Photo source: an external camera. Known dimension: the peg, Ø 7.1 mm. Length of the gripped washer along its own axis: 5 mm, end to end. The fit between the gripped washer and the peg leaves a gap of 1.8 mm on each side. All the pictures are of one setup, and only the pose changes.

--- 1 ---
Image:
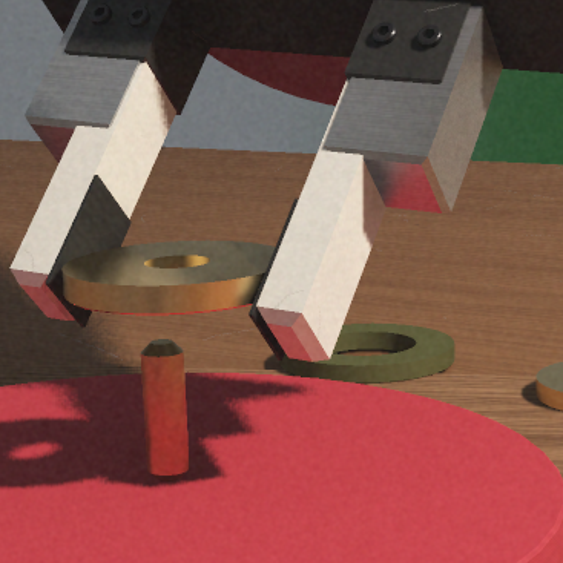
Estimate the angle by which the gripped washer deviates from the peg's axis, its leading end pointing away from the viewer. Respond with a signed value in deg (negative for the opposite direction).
0
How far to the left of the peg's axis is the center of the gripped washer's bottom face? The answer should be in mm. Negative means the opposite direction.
-3.3
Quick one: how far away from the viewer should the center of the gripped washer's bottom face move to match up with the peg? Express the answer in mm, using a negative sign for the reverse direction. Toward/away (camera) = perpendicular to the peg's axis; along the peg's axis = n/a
1.1
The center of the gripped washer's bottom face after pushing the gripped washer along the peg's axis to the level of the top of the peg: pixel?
(181, 342)

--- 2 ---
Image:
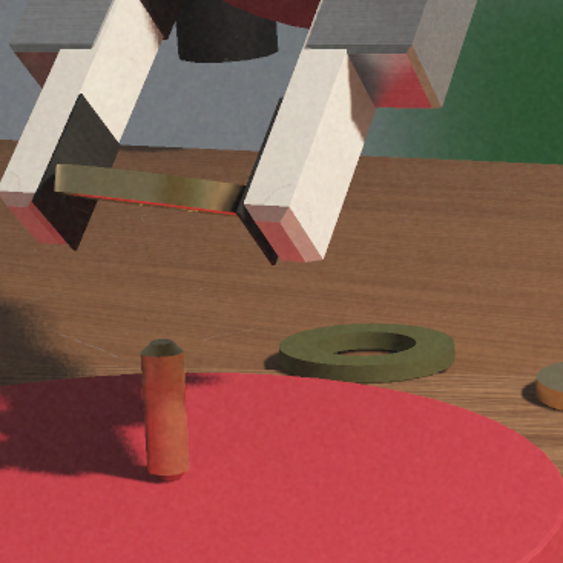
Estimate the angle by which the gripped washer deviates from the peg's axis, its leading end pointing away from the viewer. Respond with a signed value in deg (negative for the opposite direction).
-10
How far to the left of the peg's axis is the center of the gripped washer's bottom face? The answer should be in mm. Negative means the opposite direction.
-2.5
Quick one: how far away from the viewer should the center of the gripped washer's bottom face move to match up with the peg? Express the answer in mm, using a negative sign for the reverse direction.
1.5
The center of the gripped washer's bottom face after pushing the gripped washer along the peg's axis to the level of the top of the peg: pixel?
(176, 343)

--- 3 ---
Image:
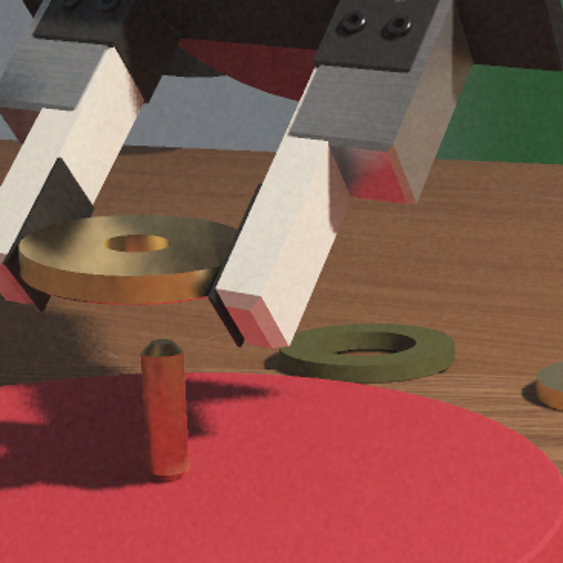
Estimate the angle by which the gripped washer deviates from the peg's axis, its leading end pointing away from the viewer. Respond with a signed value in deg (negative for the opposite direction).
5
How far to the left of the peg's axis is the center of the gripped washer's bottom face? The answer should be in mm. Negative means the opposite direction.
3.4
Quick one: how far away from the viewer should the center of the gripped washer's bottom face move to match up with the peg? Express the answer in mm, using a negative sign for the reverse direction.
3.3
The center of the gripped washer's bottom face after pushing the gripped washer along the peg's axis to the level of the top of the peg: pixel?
(141, 347)

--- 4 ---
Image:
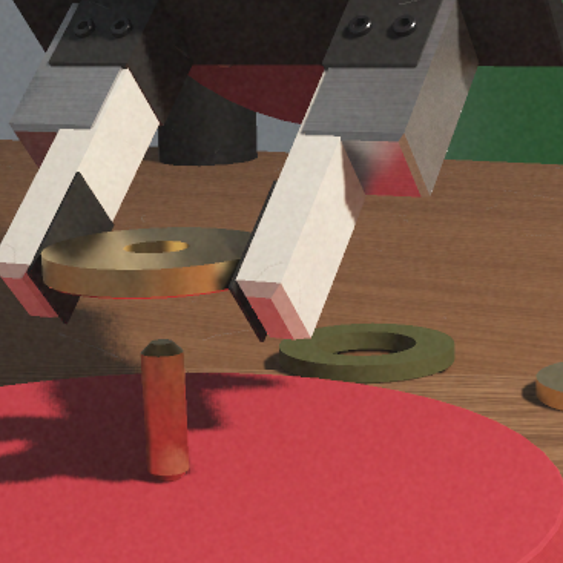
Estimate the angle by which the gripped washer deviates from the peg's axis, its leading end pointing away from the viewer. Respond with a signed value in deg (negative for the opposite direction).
0
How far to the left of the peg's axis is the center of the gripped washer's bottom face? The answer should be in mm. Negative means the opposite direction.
0.0
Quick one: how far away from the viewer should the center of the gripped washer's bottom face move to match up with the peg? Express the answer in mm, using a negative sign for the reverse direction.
0.0
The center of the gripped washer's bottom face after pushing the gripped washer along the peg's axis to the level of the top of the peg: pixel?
(161, 341)

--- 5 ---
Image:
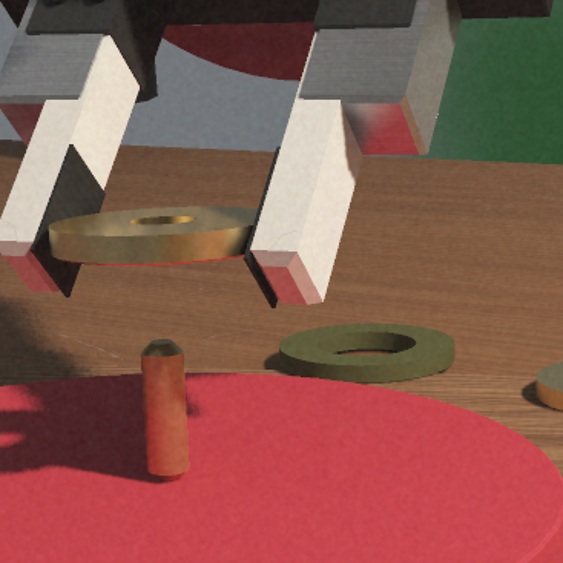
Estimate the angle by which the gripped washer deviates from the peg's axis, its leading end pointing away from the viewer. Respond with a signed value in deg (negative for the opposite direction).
-3
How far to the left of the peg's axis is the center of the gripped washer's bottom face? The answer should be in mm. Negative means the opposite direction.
-1.3
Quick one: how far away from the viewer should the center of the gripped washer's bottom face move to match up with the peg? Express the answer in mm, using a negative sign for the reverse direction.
-2.0
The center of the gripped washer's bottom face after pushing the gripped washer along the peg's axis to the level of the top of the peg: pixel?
(169, 338)

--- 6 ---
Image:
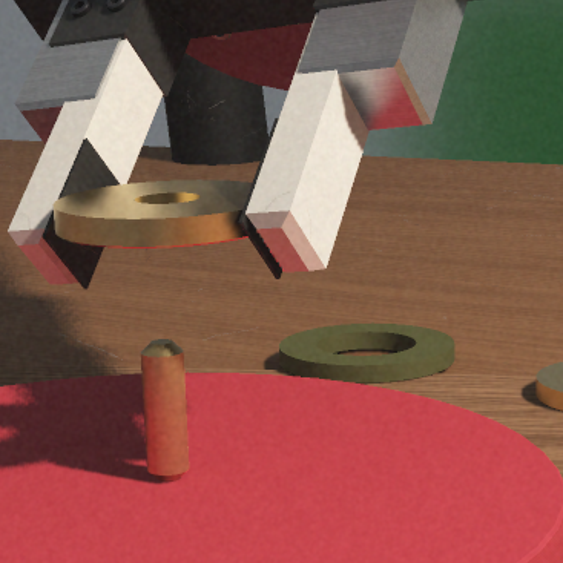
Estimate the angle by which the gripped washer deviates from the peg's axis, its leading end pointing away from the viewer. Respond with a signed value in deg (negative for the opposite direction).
1
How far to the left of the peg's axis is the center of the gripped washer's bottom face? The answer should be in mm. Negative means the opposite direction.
-2.2
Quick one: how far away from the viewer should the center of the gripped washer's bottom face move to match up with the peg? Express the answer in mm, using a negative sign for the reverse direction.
-3.8
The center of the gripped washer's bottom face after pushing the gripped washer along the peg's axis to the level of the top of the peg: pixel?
(174, 335)

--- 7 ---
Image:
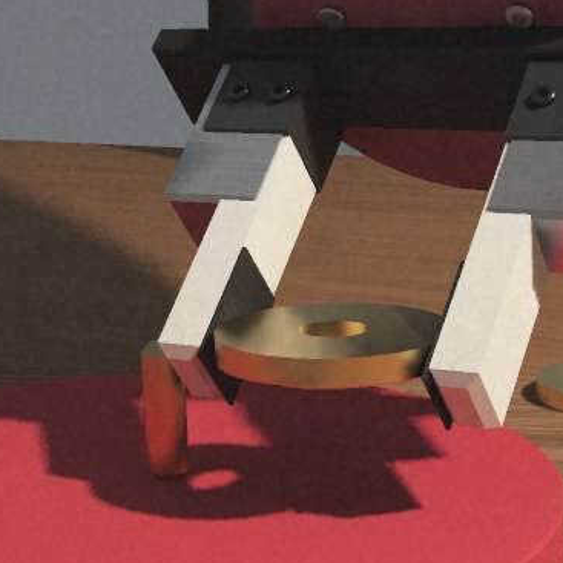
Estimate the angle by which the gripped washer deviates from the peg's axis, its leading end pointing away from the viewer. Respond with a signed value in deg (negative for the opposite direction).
0
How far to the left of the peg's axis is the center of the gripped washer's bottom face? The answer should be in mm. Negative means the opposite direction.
-27.7
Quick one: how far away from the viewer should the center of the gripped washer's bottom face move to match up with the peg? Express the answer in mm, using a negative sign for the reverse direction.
15.7
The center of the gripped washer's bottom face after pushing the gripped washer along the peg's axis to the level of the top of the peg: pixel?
(334, 358)

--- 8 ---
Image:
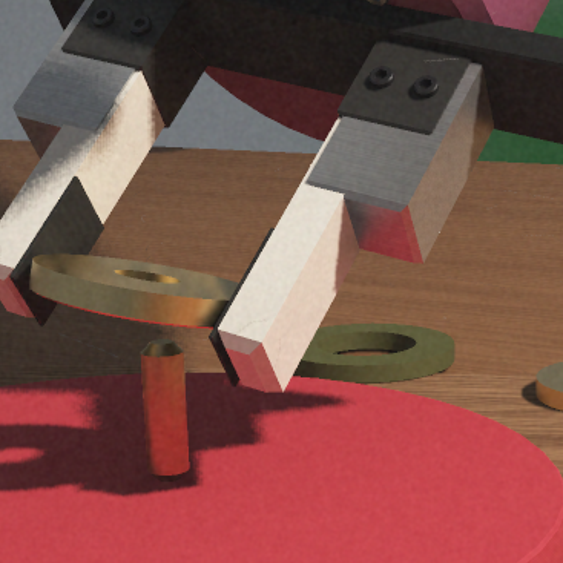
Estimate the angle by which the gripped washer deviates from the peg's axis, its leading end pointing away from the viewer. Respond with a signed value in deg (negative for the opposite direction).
-4
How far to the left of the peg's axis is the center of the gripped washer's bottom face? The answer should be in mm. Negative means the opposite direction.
2.7
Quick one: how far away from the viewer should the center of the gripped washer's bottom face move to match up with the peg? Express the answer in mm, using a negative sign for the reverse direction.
2.1
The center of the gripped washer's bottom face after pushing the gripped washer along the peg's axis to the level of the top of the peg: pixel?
(145, 345)
